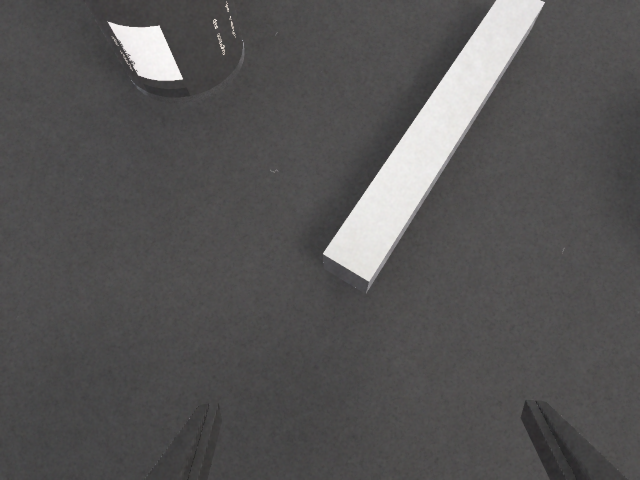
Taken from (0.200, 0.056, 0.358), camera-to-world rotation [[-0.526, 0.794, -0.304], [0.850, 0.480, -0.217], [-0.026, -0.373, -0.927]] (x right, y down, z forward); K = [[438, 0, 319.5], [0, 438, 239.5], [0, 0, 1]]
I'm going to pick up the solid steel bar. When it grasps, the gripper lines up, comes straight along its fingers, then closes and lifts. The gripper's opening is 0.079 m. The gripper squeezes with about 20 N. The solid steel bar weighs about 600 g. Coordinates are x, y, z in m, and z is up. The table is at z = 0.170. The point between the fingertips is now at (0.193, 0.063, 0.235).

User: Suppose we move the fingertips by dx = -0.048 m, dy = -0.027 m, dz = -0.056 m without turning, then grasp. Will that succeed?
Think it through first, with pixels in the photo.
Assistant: Open fingertips: (267, 276) and (452, 273)
Their height above the table: 0.008 m
Way in: clear.
The fingers overlap it by 0.011 m from their tips.
They meet a corner or a slope.
That's too steep for friction to hold.
Answer: No.
